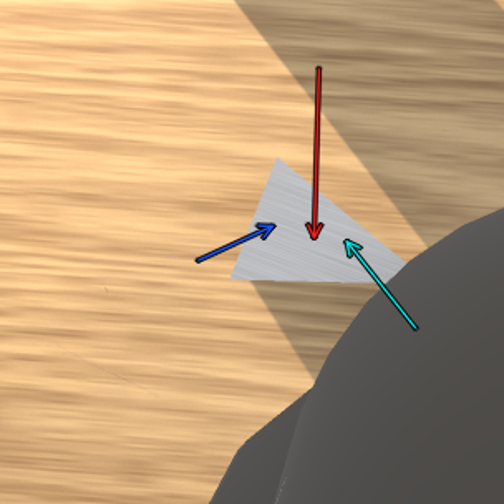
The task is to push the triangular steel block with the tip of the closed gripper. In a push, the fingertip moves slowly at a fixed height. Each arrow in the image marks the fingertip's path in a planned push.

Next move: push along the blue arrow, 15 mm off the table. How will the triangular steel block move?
It slides, and turns clockwise by about 15° (seen from above).
